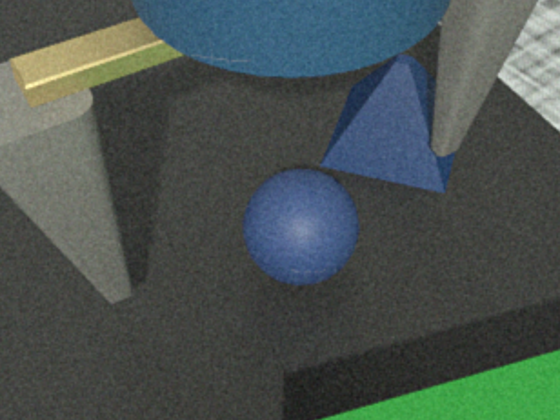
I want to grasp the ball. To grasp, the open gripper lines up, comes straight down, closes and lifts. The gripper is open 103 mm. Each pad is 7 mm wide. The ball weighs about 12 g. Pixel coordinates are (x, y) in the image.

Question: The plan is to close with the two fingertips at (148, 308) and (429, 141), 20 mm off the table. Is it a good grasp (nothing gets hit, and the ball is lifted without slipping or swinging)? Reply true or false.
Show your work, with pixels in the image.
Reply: Way in: clear.
The fingers overlap it by 14 mm from their tips.
Width at the pads: 32 mm
Once gripped, the pads press on it about 10° from head-on.
Weight: about 12 g
Center of mass: (301, 226), 1 mm horizontally from the middle of where it's gripped
The pads can hold that.
Answer: true
